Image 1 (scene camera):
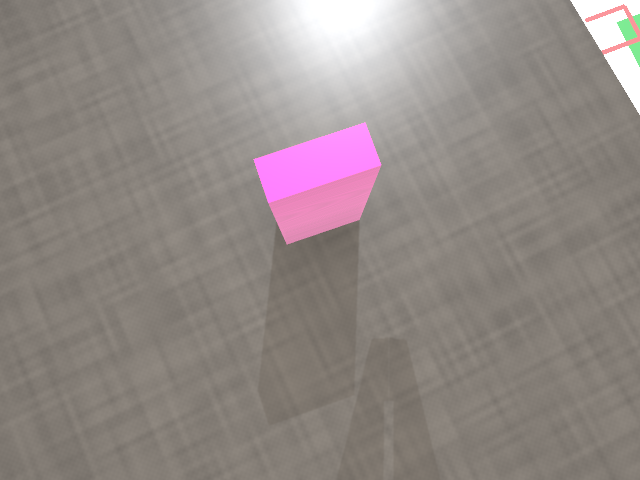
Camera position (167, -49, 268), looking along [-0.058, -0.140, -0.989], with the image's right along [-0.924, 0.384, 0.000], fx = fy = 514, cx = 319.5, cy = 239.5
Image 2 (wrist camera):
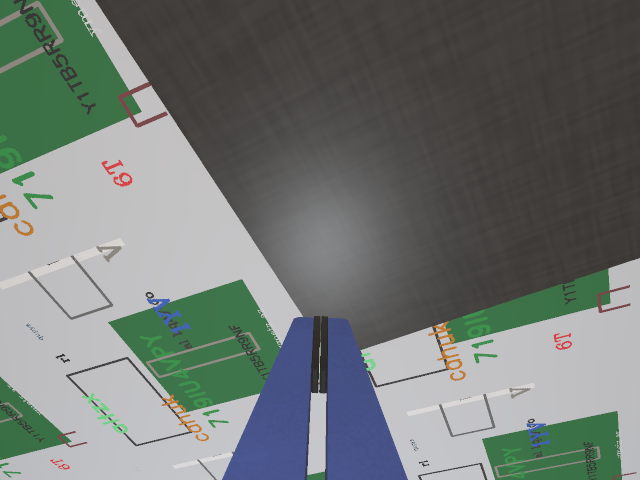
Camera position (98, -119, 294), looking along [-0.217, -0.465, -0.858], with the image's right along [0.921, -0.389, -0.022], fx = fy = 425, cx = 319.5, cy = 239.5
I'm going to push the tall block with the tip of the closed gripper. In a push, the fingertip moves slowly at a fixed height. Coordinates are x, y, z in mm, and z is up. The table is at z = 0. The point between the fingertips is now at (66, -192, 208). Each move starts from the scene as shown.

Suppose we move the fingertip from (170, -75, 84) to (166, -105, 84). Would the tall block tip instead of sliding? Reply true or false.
true

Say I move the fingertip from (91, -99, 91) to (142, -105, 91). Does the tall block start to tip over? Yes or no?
Yes
